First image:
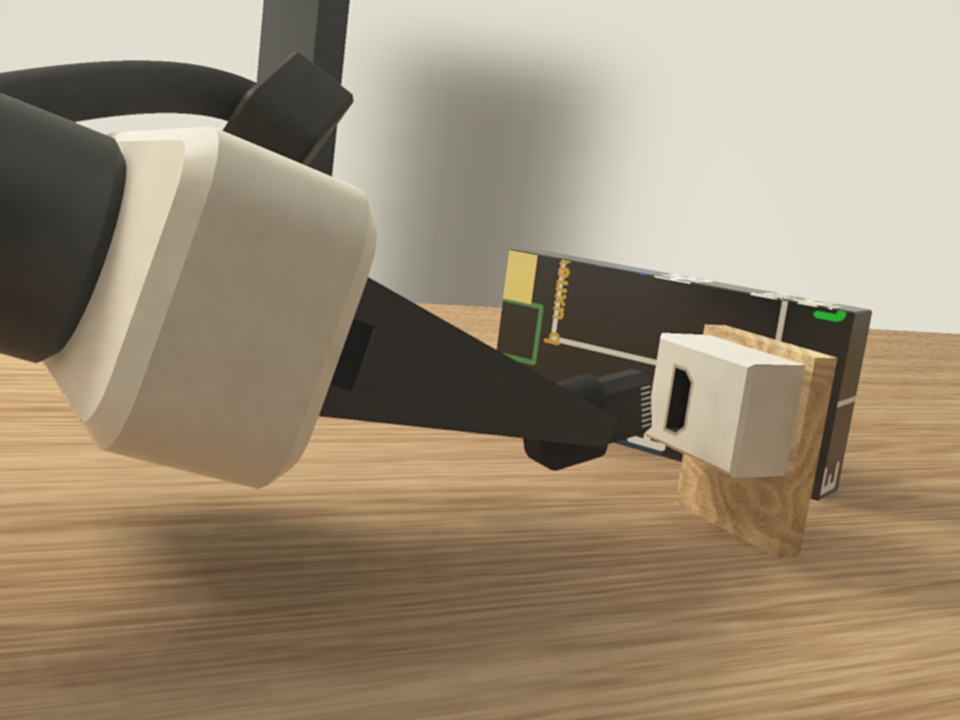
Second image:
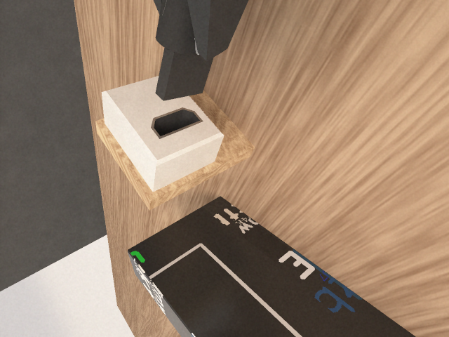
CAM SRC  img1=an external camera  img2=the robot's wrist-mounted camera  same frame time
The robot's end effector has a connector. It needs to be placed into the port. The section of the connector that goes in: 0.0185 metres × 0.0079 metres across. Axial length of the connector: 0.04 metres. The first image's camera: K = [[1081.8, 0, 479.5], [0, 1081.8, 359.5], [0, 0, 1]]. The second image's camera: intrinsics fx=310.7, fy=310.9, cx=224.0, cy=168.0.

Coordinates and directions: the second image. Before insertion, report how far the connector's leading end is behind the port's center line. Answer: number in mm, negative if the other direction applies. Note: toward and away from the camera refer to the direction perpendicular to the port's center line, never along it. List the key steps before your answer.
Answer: The second image: tip at (177, 91), port at (175, 121)
The first image: tip at (642, 402), port at (679, 401)
Let g be the gap along the axis, d the offset away from the second image's camera, and s the offset to the right in the second image
s ≈ -1.1 mm
In the second image it looks 10.8 mm out along the axis: 0.68 g + 0.73 d = 10.8
In the first image it looks 10.3 mm out along the axis: 0.77 g - 0.37 d + 0.51 s = 10.3
Solving: g = 14.7 mm, d = 1.1 mm
Final answer: 1.1

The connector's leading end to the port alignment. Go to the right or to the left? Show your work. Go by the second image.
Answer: Tip at (177, 91), port at (175, 121)
Gap along the axis ≈ 14.6 mm
Pushed straight in, it lands at (172, 118)
Its miss has a component of 2.7 px to the left
Scale that way ≈ 2.53 px/mm
Offset = 2.7 / 2.53 = 1.1 mm
Final answer: right

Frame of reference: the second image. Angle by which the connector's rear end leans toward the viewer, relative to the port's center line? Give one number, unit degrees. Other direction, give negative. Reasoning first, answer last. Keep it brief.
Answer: If it were straight, the connector would be seen about 48° from end-on
It's seen about 61° from end-on
Its rear end leans 61 - 48 = 13° away from the viewer, so its tip points toward the viewer
Final answer: -13

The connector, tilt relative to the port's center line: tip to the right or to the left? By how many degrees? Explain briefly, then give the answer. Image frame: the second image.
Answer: Tip at (177, 91)
20 mm back along its center line: (190, 38)
If it were straight, that would be at (184, 43)
The difference has a component of 4.9 px to the right
At about 3.18 px/mm, that's 4.9 / 3.18 = 1.5 mm
Its rear end leans asin(1.5 / 20) = 4° that way, so its tip points to the left
Final answer: left, 4 deg

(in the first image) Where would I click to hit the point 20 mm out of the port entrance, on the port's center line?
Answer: (624, 400)

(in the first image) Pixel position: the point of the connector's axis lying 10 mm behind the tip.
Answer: (616, 409)

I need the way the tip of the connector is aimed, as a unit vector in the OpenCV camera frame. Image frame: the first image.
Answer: [0.83, -0.19, 0.53]

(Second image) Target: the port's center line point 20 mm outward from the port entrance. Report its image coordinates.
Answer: (181, 82)

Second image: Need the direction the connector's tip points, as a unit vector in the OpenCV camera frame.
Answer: [-0.31, 0.70, 0.64]

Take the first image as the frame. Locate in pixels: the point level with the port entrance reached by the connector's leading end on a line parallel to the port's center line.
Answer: (682, 402)

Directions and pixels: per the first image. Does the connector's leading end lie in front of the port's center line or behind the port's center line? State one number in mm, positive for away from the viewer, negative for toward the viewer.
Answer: -1.5

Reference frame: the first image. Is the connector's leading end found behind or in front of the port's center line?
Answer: in front

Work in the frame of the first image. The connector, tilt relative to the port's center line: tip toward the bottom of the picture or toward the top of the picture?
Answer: up

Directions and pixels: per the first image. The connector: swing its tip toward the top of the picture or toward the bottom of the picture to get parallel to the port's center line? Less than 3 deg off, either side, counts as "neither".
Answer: down
